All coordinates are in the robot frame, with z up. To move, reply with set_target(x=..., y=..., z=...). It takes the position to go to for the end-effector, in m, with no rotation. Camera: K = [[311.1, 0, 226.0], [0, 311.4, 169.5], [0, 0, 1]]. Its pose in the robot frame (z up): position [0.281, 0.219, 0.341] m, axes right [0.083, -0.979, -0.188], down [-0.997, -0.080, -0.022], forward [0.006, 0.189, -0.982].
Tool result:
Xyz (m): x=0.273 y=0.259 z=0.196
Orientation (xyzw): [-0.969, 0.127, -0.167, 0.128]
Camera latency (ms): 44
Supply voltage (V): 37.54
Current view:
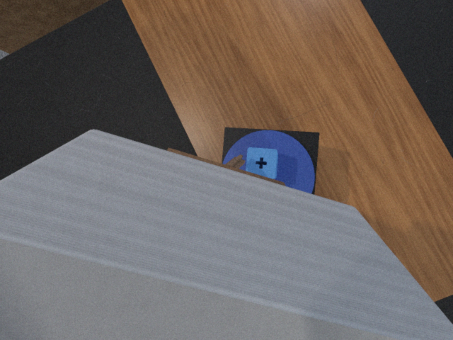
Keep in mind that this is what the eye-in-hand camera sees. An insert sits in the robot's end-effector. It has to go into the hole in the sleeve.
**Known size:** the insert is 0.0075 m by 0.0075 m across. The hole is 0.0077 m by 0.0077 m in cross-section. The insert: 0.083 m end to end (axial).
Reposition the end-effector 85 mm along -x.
set_target(x=0.188, y=0.259, z=0.196)
